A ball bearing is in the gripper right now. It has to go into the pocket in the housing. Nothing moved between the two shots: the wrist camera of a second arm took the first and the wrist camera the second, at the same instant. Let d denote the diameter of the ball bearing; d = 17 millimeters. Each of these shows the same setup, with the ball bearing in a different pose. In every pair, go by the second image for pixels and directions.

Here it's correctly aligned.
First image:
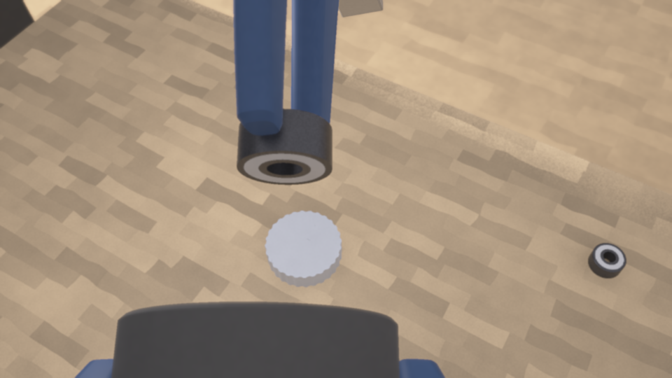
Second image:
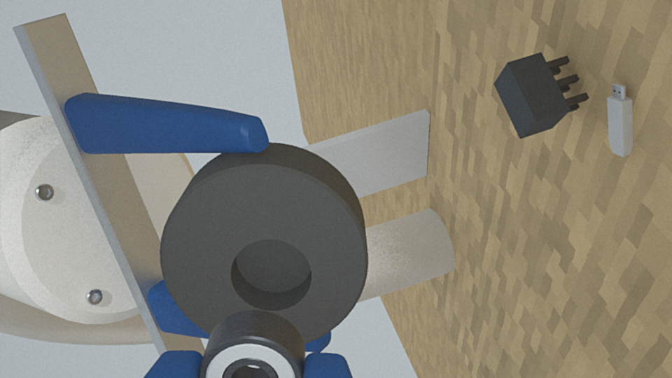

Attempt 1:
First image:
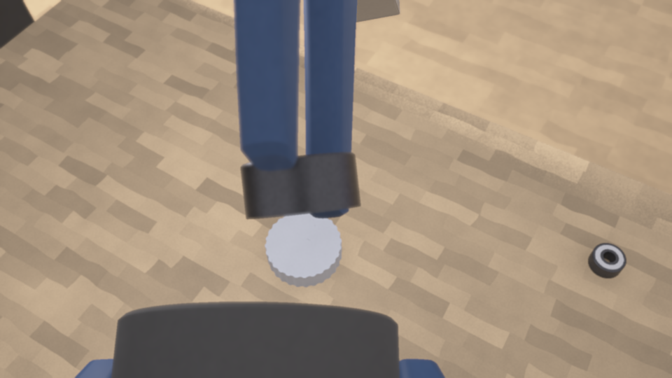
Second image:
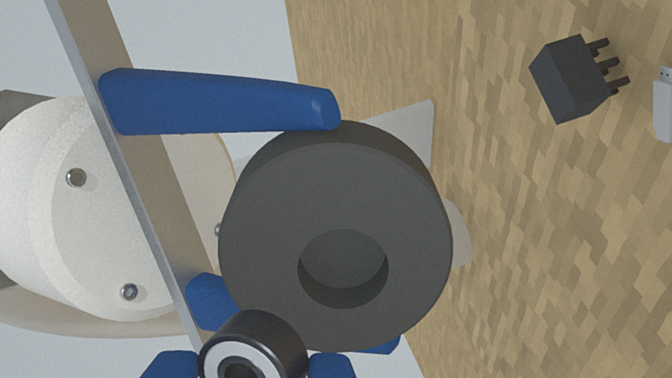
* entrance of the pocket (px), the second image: (343, 270)
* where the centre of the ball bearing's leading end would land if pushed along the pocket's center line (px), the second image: (271, 308)
